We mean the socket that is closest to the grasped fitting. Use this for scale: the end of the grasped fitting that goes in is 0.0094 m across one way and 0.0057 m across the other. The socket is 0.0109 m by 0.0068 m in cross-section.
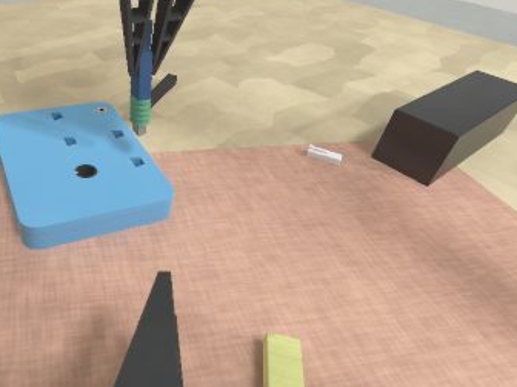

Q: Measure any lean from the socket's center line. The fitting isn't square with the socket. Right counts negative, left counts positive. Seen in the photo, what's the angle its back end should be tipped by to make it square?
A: -3°

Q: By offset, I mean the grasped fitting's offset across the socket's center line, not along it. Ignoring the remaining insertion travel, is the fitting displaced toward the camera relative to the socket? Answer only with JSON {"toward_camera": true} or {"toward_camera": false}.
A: {"toward_camera": false}

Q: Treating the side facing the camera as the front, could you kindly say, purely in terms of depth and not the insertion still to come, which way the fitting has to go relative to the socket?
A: Toward the front

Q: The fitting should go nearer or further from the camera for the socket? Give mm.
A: Nearer, 3.0 mm.
